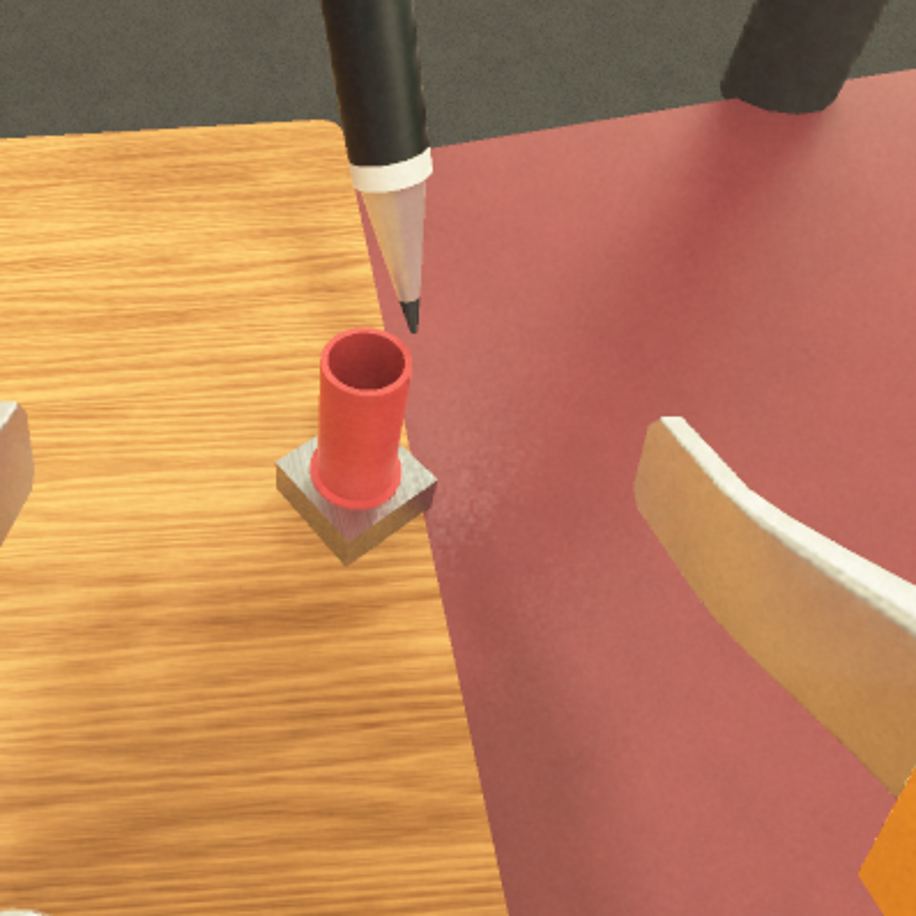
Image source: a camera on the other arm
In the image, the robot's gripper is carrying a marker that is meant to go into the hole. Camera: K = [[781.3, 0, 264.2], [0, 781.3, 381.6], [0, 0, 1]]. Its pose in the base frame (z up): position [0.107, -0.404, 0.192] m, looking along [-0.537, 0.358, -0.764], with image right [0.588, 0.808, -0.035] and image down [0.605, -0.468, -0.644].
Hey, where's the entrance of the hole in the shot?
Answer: (366, 360)
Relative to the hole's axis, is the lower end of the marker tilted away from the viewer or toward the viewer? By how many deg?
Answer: 14° toward
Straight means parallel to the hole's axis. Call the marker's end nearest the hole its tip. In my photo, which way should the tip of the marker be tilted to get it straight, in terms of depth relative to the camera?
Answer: Away from the camera
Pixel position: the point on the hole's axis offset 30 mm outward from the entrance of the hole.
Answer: (375, 260)
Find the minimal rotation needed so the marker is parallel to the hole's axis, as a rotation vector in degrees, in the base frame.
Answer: [0, 20, 0]
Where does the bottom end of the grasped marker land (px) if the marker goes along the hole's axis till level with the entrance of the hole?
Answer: (414, 333)
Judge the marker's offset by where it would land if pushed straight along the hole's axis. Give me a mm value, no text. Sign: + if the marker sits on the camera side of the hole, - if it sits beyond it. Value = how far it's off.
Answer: -10
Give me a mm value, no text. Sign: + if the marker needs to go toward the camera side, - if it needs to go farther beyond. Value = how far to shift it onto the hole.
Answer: 10
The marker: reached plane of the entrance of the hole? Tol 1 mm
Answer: Yes
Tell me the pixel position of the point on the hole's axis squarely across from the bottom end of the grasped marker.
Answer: (366, 359)
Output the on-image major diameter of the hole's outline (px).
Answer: 77
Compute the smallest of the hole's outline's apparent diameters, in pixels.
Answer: 57
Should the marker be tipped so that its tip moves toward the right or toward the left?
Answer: Its tip should move toward the left.
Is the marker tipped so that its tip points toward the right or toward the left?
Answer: Its tip points toward the right.
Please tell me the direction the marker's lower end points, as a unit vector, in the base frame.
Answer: [0.34, -0.01, -0.94]
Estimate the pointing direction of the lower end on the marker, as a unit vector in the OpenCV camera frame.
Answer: [0.22, 0.81, 0.54]
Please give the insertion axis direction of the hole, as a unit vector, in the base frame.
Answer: [0.00, 0.00, -1.00]
